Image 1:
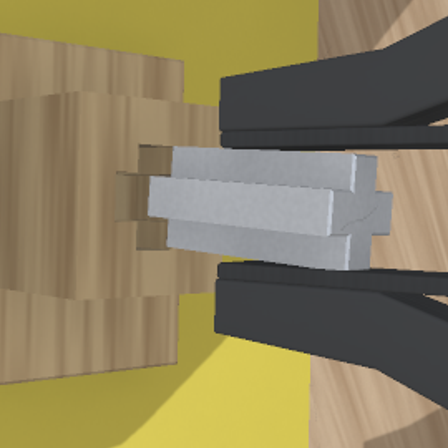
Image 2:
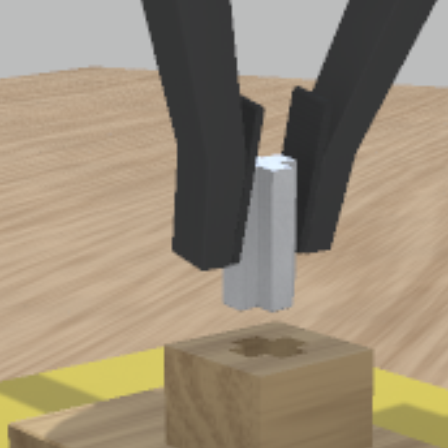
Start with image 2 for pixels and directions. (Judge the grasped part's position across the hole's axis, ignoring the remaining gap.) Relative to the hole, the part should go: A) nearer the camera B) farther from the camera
A

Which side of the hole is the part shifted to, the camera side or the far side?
The far side, 2.5 mm.

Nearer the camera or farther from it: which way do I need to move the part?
Nearer the camera.

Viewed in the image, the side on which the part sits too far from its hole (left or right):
Left

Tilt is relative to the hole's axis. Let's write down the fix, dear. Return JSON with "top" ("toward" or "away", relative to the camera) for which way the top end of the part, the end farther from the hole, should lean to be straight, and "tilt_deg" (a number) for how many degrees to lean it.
{"top": "away", "tilt_deg": 6}

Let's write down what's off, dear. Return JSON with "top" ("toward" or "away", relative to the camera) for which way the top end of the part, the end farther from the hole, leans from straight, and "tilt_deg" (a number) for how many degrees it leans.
{"top": "toward", "tilt_deg": 6}
